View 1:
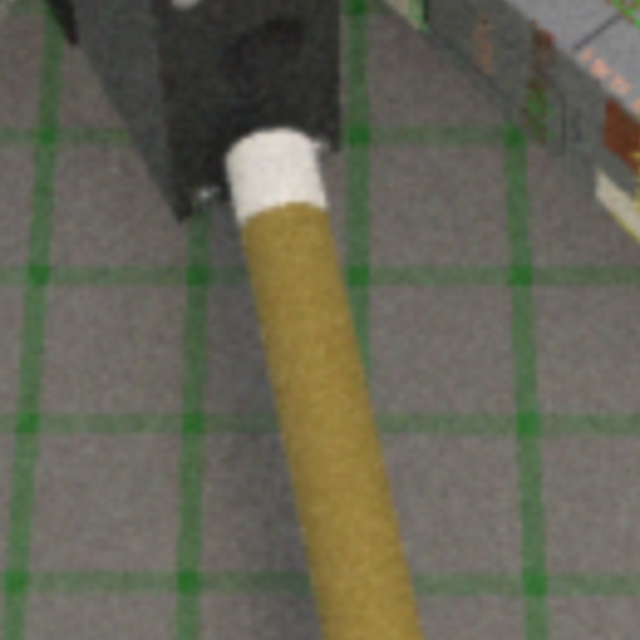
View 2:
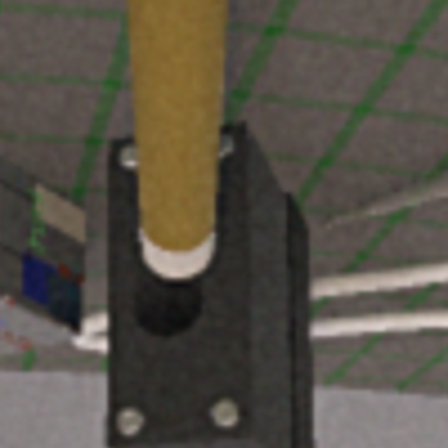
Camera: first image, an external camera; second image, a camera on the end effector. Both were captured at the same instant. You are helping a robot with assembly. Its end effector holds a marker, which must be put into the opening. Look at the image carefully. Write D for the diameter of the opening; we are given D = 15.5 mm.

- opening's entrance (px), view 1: (264, 49)
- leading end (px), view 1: (268, 150)
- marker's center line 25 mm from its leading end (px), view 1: (298, 287)
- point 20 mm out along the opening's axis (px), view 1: (320, 145)
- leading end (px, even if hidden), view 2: (177, 247)
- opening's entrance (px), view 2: (167, 303)
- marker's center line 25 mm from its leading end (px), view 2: (177, 197)
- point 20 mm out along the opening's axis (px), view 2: (138, 270)
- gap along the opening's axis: 13.3 mm
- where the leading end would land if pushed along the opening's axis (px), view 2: (195, 270)
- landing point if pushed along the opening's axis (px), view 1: (231, 86)

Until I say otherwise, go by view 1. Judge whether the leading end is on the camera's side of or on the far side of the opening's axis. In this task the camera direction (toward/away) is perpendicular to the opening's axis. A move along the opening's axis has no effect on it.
far side

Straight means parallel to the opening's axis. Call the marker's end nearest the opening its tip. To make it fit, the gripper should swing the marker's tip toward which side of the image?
Left

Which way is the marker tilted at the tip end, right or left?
Right
